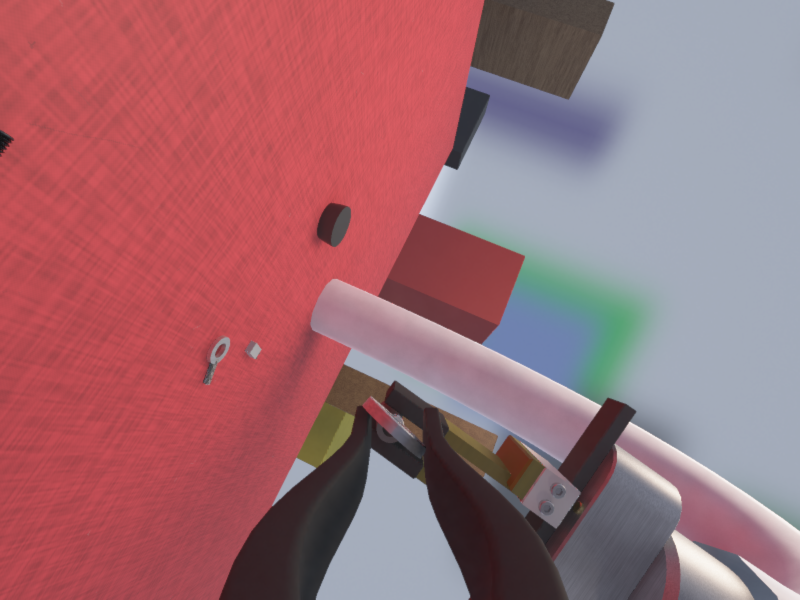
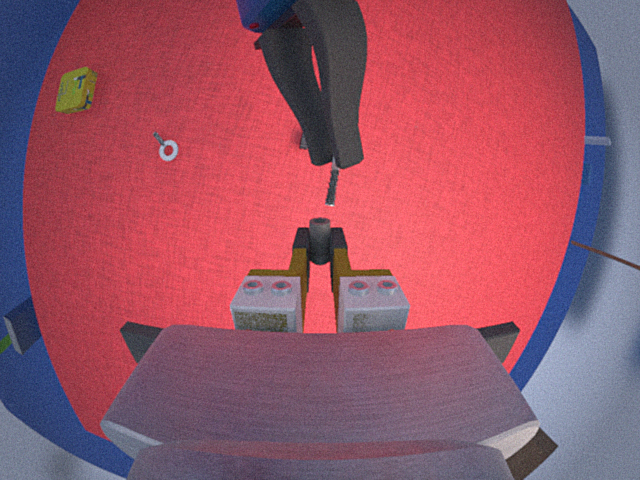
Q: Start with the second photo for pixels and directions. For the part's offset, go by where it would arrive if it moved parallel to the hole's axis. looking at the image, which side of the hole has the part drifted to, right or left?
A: right
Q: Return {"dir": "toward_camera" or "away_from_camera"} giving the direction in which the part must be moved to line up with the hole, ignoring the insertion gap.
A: {"dir": "toward_camera"}
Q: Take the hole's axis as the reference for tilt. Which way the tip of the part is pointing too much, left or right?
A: It points too much to the left.
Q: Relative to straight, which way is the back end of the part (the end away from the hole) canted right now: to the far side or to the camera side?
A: Far side
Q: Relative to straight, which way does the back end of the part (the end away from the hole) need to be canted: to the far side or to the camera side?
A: Camera side
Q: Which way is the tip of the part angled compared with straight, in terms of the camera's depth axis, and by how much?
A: Toward the camera, 11°
